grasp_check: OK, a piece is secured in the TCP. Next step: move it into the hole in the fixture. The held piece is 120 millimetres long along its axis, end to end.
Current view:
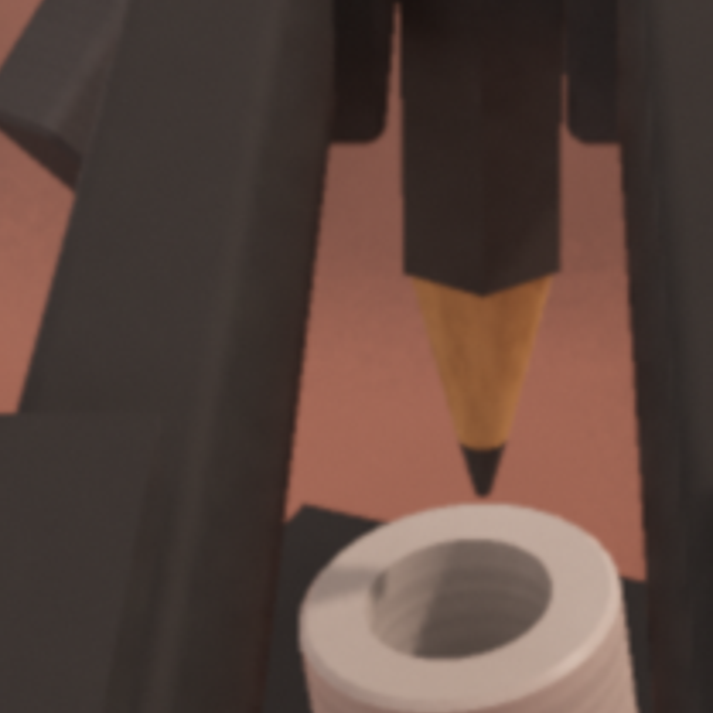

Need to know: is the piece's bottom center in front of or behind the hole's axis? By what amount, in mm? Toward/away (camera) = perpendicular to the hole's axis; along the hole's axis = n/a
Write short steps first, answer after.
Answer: Bottom at (482, 492), hole at (458, 597)
Gap along the axis ≈ 4.3 mm
Pushed straight in, it lands at (493, 563)
Its miss has a component of 27.7 px away from the viewer
Scale that way ≈ 12.49 px/mm
Offset = 27.7 / 12.49 = 2.2 mm
Answer: behind, 2.2 mm

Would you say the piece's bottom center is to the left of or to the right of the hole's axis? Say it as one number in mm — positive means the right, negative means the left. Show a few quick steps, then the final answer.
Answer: Bottom at (482, 492), hole at (458, 597)
Gap along the axis ≈ 4.3 mm
Pushed straight in, it lands at (493, 563)
Its miss has a component of 39.7 px to the right
Scale that way ≈ 20.21 px/mm
Offset = 39.7 / 20.21 = 2.0 mm
Answer: +2.0

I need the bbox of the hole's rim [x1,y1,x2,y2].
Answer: [364, 538, 552, 660]

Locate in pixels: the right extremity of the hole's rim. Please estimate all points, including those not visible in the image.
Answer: (552, 582)

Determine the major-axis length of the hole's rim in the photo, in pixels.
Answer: 191 px

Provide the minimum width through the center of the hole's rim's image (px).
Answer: 118 px

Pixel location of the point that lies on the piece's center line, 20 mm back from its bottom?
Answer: (480, 136)

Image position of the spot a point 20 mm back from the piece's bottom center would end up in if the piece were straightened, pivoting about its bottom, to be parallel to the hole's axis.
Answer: (430, 138)
